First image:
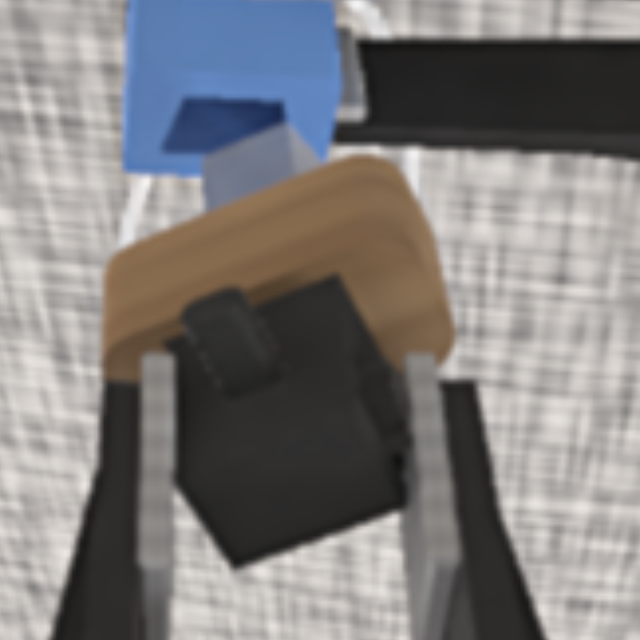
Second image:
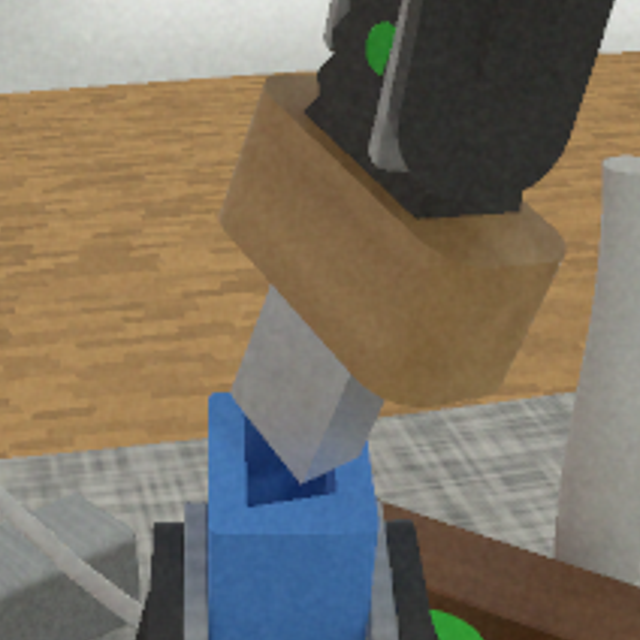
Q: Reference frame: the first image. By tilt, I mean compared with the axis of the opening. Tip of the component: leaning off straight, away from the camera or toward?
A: Away
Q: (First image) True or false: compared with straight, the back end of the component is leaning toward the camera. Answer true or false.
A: true
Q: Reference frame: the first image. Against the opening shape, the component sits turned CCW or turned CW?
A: CCW
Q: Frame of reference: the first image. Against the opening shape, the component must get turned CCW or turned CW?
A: CW
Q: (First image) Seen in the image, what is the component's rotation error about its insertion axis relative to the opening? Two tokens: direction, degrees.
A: anticlockwise 30
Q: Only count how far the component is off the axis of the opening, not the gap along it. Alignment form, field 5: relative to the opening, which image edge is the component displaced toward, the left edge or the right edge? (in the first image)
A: Right edge
